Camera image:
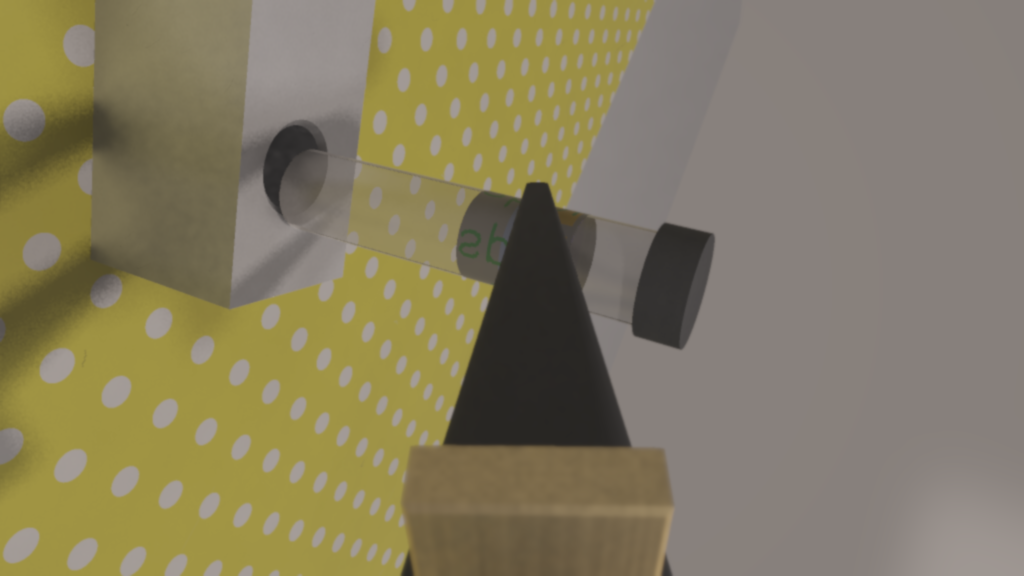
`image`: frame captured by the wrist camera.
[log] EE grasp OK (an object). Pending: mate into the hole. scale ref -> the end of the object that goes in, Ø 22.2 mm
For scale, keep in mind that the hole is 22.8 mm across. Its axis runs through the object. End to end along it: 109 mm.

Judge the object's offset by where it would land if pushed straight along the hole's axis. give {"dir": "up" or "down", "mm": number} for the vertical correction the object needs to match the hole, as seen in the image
{"dir": "up", "mm": 5}

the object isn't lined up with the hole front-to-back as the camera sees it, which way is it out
back, away from the camera
